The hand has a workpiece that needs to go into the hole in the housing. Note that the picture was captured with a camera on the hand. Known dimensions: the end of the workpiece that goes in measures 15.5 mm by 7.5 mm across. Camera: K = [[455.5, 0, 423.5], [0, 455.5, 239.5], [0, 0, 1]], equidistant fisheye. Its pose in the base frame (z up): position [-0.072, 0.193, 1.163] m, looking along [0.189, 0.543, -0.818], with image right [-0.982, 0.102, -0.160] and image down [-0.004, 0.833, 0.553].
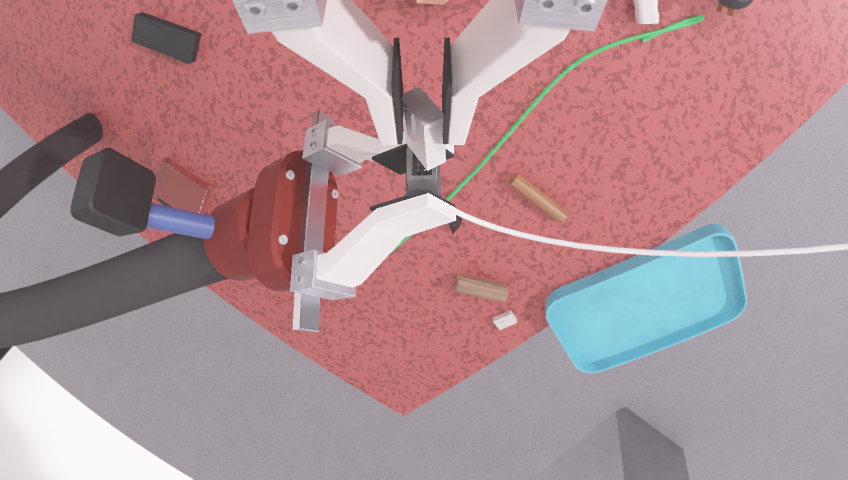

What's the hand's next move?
Tilt the workpiece's tail end 12° toward the viewer, pivoting on its tip. Twist it 30° clockwise, as seen from its tail end. Move the workpiece 2 mm to the left and 3 mm away from the viewer. Then slide it straight in.
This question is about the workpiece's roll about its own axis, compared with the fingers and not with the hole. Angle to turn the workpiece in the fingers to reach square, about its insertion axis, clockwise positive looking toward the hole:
+30°
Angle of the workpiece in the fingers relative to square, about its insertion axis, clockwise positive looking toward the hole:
-30°
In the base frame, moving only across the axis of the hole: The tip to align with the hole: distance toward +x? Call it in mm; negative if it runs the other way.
2
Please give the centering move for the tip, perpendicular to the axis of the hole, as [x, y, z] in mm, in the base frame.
[2.0, -1.6, -1.6]
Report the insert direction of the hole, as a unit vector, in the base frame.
[0.13, 0.77, -0.62]
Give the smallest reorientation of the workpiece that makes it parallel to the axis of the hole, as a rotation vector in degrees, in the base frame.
[-12, 0, -2]
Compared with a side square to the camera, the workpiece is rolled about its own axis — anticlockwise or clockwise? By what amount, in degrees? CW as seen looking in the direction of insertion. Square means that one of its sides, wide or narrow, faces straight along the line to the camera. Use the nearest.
26° anticlockwise
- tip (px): (425,152)
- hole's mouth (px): (421,156)
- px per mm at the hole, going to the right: 2.7
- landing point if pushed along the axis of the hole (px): (426,161)
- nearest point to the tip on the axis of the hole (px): (420,147)
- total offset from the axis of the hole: 3 mm
